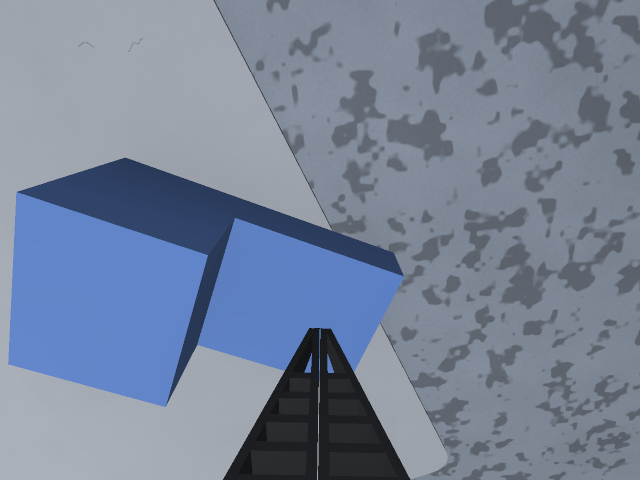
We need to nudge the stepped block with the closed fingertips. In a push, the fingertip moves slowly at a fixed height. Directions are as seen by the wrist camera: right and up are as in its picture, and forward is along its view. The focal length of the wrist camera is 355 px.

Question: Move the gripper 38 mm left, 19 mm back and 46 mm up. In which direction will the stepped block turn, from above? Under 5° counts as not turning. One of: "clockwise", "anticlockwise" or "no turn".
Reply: anticlockwise
